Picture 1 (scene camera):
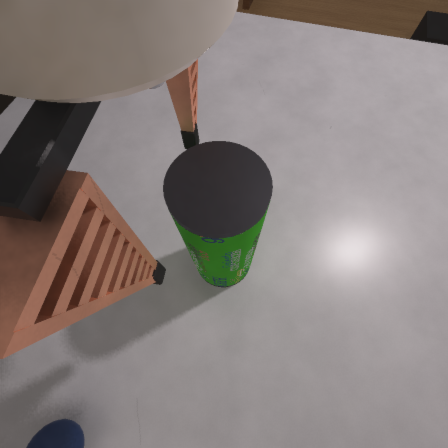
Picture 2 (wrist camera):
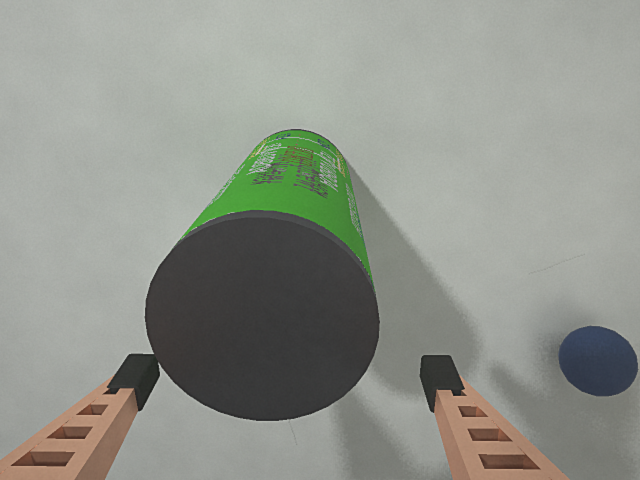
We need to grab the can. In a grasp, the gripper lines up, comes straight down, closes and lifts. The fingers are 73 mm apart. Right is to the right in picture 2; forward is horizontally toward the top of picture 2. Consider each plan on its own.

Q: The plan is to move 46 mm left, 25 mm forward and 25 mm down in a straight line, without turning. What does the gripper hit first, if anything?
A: The can

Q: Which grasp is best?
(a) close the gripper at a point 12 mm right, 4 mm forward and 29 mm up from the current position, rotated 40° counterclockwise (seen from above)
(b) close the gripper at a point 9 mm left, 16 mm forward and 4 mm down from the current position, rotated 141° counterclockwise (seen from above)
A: (b)

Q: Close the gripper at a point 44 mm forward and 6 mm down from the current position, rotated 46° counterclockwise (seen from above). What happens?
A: A finger hits the can on the way in.

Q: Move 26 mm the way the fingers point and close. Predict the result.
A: It slips out as the fingers close.

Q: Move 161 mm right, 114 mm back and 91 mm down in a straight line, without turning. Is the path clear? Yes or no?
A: Yes

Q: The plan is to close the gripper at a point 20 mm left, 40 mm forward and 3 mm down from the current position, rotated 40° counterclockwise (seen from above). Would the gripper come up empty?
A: Yes

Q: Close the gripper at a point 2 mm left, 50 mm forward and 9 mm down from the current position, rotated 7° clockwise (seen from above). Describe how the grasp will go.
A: It slips out as the fingers close.

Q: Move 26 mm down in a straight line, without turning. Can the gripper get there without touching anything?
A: Yes.

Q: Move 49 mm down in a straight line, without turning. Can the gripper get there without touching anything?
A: Yes.

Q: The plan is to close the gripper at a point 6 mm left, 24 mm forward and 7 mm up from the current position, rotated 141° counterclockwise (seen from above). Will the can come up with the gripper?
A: Yes

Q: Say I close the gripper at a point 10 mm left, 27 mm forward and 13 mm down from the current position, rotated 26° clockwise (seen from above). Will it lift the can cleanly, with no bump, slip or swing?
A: Yes.

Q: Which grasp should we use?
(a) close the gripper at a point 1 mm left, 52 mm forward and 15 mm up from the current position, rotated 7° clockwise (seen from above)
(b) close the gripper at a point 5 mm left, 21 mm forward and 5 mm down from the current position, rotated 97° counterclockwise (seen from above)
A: (b)
